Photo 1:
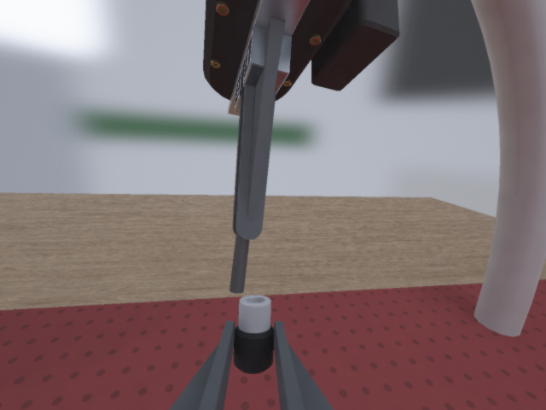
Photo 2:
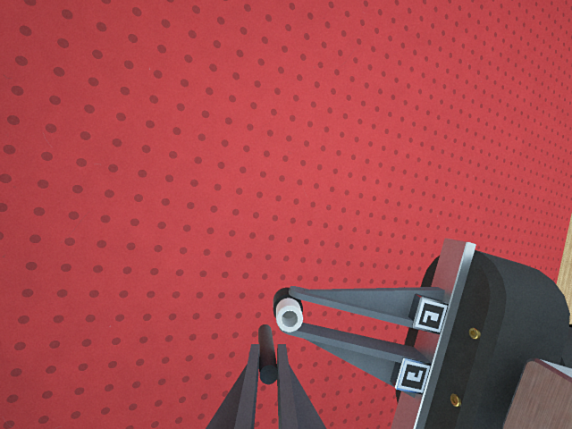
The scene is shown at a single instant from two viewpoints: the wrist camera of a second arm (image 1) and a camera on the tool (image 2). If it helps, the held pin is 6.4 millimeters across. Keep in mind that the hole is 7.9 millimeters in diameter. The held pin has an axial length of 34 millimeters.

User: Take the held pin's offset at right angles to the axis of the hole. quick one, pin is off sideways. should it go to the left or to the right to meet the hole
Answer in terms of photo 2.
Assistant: to the right
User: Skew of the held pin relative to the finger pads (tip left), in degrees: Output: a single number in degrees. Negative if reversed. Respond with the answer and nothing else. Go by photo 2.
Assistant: 4
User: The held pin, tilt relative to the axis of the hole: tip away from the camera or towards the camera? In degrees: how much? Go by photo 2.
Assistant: 4° away
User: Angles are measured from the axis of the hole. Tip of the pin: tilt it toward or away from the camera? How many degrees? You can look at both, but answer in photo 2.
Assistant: Toward, 4°
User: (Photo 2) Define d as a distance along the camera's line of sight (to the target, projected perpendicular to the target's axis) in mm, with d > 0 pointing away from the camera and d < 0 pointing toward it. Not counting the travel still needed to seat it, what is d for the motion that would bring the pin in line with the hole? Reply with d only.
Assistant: -4.8
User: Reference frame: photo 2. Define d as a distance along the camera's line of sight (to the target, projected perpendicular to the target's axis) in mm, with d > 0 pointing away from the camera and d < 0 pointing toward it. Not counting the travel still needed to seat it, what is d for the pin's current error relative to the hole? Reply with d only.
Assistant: 4.8
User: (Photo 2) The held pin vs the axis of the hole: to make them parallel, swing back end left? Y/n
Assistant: yes
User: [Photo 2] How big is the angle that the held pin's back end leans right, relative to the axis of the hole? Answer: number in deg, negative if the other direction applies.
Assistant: 4
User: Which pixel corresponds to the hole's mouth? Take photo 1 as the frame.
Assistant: x=255, y=299
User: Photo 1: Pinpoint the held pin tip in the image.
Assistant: x=236, y=290
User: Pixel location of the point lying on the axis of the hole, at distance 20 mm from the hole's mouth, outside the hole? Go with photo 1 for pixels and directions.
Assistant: x=256, y=249
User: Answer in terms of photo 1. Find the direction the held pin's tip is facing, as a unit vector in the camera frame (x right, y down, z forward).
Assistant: [-0.11, 0.99, -0.05]
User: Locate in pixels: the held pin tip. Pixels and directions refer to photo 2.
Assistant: x=264, y=331
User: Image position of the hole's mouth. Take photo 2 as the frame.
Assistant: x=289, y=319
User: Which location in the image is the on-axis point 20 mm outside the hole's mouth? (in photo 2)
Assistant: x=293, y=341
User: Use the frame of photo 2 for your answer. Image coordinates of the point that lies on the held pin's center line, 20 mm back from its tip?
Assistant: x=266, y=352
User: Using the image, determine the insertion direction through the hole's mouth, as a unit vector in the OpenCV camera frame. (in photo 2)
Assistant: [-0.04, -0.01, 1.00]
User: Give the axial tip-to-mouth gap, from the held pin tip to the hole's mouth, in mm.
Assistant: 0.5
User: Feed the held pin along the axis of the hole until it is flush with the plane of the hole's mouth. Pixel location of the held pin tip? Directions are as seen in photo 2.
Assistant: x=264, y=330
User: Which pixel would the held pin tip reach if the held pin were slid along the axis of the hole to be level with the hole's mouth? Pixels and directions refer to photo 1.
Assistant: x=236, y=292
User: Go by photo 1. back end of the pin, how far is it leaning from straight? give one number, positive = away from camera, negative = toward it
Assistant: -3°
